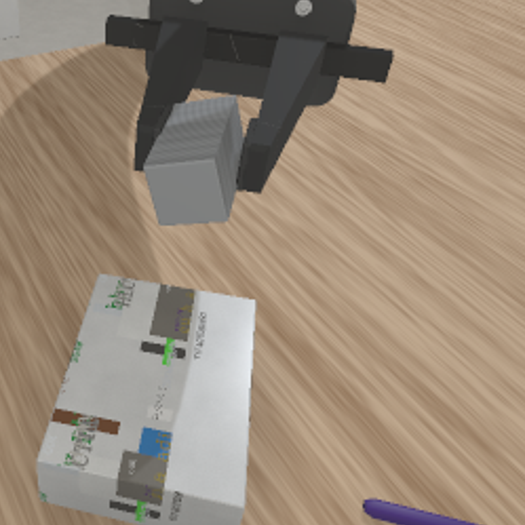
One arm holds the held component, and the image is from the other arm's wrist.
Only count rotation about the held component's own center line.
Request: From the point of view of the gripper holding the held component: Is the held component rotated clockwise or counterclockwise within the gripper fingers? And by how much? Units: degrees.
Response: 18° clockwise
